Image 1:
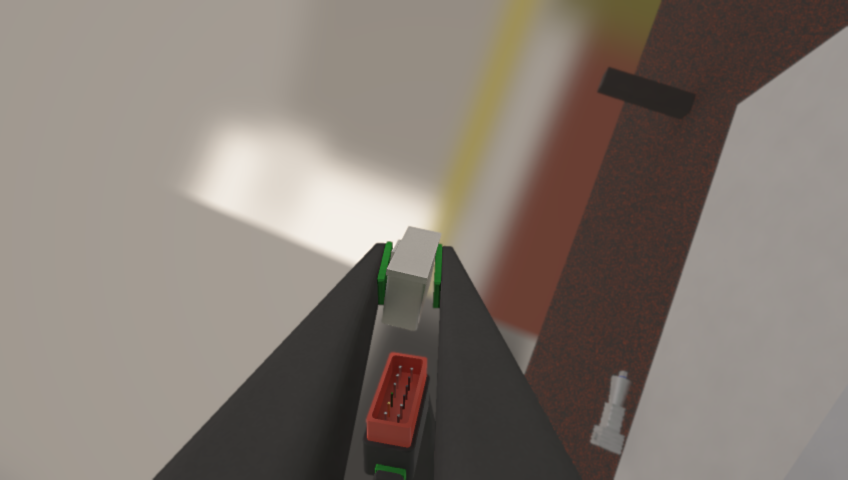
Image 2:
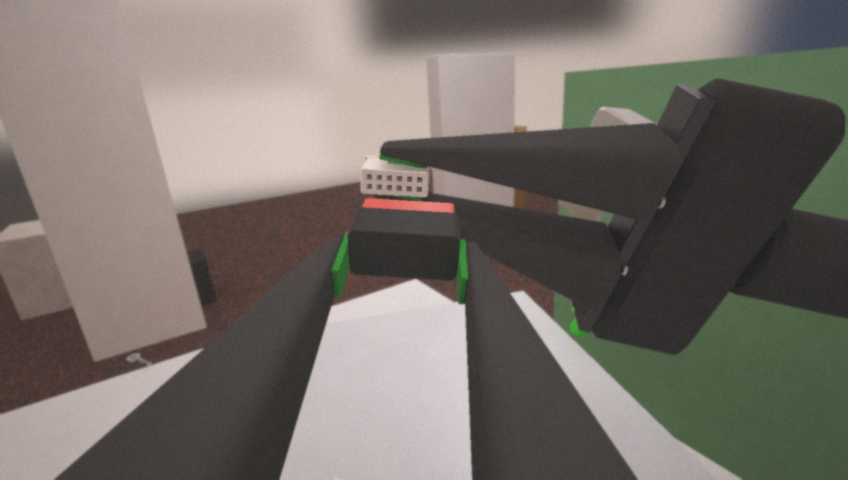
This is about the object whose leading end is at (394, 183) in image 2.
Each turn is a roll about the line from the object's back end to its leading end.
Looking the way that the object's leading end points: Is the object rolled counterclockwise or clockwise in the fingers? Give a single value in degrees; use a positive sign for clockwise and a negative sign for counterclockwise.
7
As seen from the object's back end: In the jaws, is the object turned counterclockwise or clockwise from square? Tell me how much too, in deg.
7° clockwise
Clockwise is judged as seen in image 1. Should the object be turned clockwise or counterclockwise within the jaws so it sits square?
Counterclockwise
